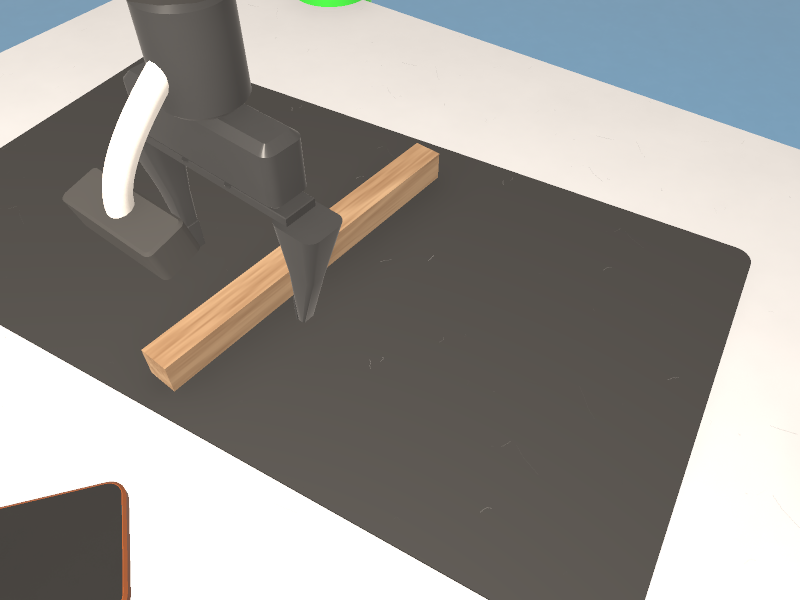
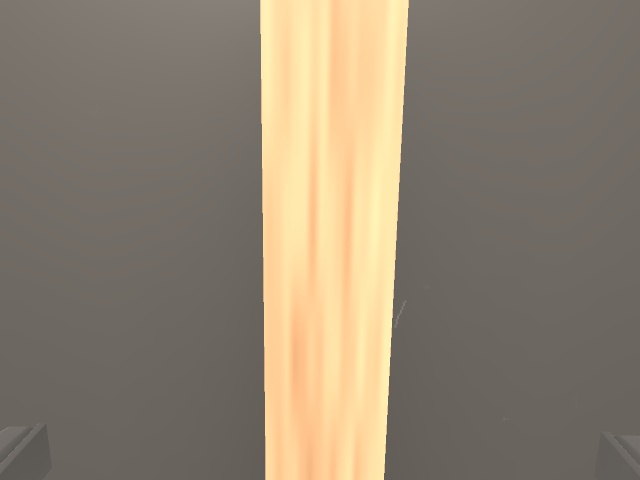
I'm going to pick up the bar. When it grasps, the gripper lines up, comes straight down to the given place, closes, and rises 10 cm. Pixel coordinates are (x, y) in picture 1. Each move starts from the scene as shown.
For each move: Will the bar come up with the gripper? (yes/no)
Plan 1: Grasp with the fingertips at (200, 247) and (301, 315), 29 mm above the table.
no
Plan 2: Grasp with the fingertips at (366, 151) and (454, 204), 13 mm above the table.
yes
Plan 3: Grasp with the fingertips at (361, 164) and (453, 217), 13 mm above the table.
yes
